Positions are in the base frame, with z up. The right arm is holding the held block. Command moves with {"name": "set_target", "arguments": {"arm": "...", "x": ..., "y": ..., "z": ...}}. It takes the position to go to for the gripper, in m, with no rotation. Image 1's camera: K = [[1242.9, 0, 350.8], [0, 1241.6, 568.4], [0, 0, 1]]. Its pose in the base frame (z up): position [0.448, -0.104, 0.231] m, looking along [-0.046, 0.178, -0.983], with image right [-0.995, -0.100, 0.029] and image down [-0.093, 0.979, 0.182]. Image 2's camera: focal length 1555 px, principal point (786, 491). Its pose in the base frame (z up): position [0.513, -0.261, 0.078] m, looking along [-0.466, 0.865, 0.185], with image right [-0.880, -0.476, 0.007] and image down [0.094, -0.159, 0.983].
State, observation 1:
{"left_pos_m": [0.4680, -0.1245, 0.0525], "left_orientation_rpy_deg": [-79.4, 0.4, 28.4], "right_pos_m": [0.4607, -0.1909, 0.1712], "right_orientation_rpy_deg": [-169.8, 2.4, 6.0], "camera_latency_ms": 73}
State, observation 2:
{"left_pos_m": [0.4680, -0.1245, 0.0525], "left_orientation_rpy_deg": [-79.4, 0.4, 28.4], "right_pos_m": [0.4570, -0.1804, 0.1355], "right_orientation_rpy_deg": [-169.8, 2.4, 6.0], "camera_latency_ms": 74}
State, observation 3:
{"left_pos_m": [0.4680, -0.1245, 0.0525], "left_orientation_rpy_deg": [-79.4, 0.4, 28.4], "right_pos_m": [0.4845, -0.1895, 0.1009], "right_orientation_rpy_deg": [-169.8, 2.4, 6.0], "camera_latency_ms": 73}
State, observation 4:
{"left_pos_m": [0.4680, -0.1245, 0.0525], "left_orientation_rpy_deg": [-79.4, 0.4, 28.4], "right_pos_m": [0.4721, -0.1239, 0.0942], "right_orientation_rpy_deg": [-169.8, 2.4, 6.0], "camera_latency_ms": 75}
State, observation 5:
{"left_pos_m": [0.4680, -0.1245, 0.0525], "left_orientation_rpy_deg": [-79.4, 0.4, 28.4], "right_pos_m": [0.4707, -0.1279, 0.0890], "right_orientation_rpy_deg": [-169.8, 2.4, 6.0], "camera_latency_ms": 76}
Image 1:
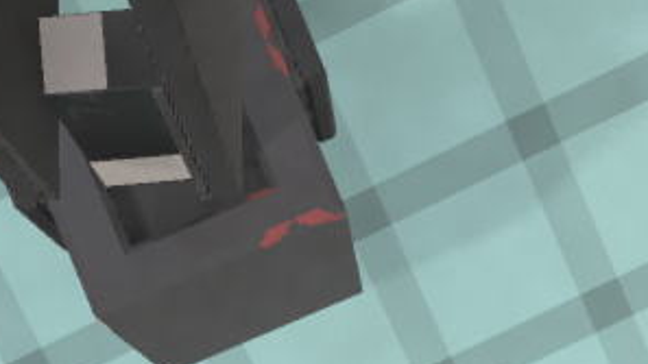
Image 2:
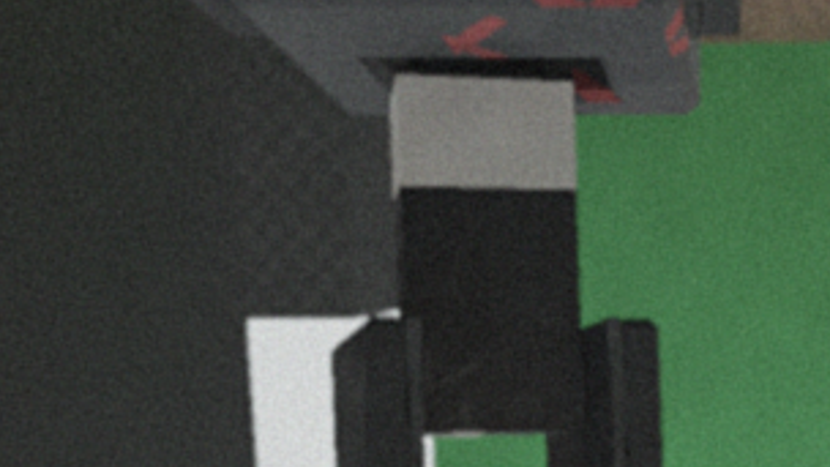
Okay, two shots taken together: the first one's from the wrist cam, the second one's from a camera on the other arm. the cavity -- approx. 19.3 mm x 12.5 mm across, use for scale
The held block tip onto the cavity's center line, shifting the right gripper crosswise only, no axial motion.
{"name": "set_target", "arguments": {"arm": "right", "x": 0.4686, "y": -0.1260, "z": 0.0896}}
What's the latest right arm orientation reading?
[-169.8, 2.4, 6.0]
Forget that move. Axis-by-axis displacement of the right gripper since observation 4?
[-0.0014, -0.0040, -0.0052]
